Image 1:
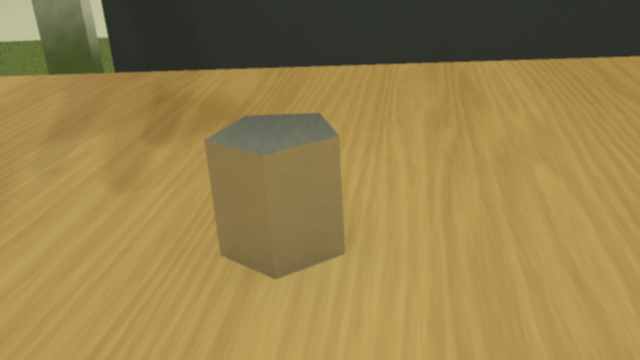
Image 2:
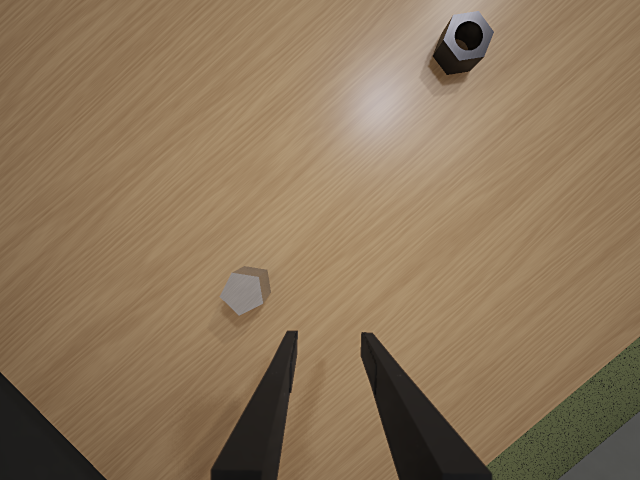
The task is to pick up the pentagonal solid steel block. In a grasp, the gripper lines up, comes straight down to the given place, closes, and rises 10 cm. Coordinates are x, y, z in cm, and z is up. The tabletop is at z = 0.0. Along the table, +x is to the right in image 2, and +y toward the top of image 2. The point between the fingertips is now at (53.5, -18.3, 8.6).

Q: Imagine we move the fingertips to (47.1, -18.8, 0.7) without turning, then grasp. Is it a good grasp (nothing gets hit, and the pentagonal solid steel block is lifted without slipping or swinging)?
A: No.

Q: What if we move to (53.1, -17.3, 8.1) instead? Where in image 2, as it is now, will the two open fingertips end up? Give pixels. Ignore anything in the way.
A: (292, 322) and (353, 324)

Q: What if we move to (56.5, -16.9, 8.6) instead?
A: (344, 319) and (407, 321)

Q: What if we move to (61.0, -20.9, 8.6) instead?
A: (414, 381) and (476, 382)

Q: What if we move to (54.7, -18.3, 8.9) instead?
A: (316, 344) and (380, 345)

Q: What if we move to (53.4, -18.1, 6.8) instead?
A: (297, 326) and (354, 328)

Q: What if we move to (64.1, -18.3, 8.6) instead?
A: (463, 341) and (525, 342)

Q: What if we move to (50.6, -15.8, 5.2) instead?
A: (262, 288) and (315, 290)

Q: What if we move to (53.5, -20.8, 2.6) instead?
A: (303, 338) and (348, 339)
